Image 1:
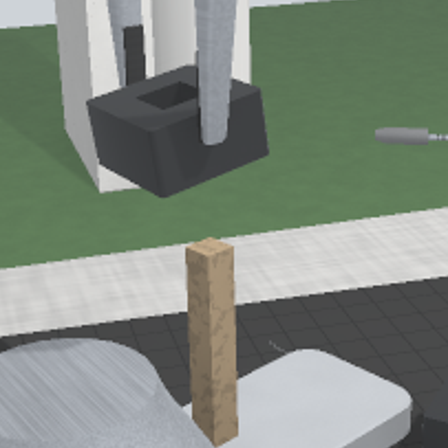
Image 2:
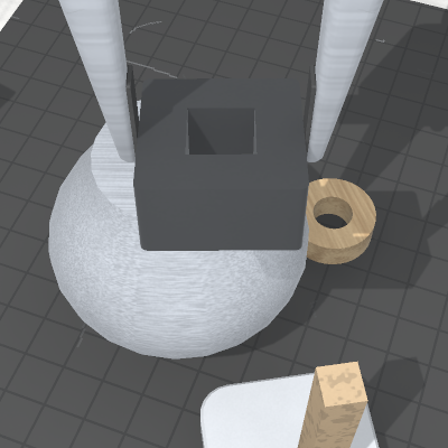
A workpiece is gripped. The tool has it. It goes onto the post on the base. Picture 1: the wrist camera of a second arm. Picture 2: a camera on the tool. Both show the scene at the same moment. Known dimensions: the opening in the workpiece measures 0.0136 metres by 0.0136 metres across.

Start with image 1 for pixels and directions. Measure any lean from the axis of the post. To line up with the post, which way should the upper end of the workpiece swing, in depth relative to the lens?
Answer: Away from the lens

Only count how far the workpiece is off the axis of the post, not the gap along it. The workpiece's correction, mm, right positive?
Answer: 6.3 mm

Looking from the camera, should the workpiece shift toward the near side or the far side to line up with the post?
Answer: Far side

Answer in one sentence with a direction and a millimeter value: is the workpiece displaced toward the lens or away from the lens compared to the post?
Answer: It is displaced 37.7 mm toward the lens.

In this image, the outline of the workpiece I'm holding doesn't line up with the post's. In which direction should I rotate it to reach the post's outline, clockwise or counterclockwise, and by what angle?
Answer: Counterclockwise, 9°.

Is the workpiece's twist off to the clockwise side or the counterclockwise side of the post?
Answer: clockwise

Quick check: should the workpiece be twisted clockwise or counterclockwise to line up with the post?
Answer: counterclockwise

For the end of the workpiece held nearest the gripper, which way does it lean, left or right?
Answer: left

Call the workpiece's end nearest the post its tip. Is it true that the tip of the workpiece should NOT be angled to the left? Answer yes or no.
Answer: no
